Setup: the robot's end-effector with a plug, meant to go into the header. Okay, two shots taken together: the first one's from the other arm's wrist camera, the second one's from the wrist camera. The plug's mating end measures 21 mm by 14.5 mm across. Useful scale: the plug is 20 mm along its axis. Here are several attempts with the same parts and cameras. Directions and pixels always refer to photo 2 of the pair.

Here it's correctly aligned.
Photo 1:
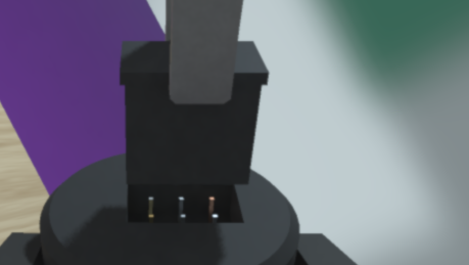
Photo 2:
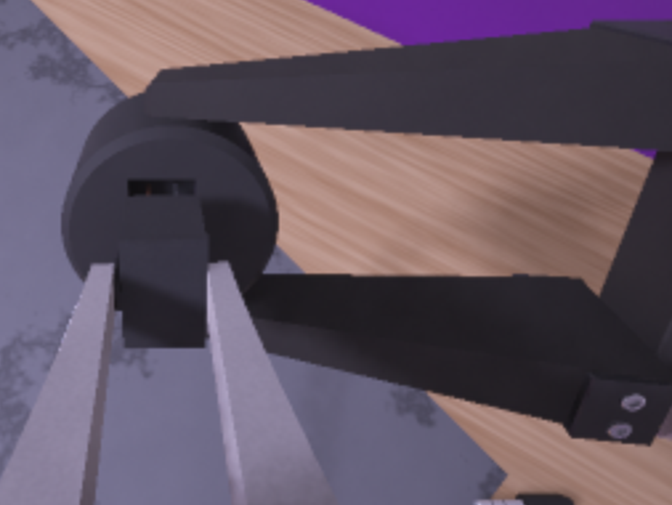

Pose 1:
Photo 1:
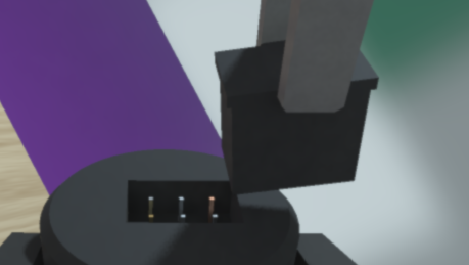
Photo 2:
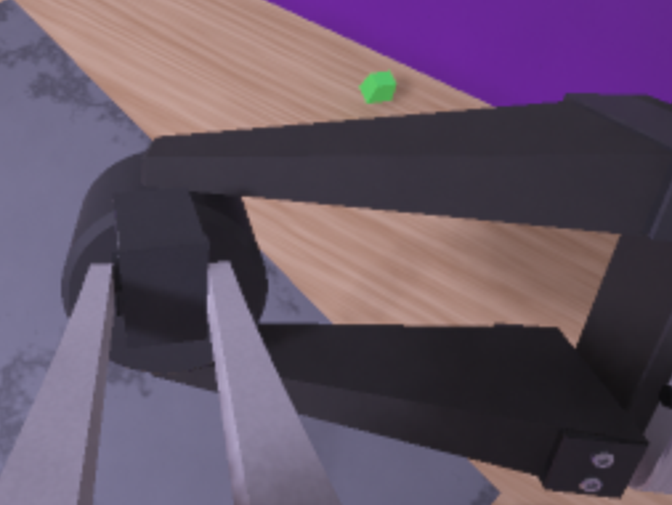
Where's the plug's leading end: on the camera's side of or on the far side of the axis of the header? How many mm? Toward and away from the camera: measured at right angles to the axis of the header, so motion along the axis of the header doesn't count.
Camera's side, 18.3 mm

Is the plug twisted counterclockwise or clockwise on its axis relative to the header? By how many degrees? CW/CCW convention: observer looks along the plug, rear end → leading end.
Counterclockwise, 1 degree
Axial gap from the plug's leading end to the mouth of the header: 7.3 mm

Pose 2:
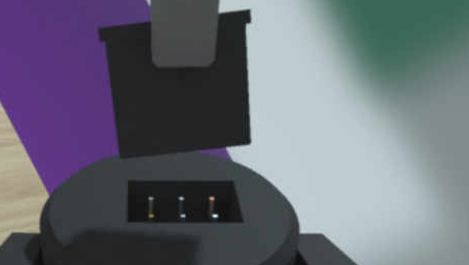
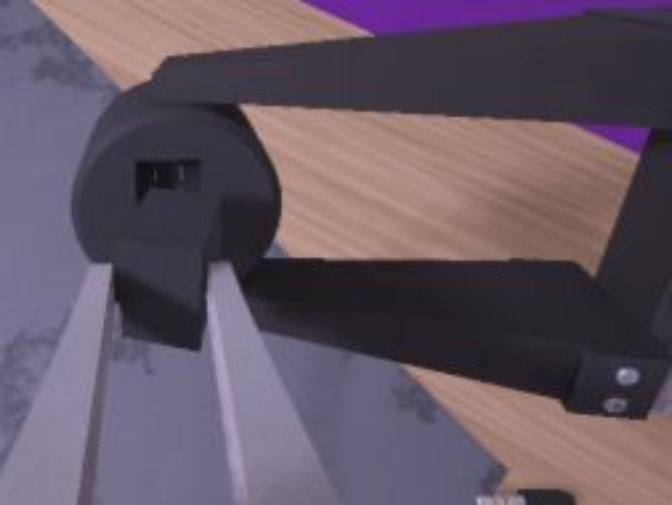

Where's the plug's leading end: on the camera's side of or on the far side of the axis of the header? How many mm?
Far side, 1.1 mm

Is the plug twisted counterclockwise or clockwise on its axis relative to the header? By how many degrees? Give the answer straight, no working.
0 degrees
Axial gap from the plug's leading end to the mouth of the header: 13.6 mm
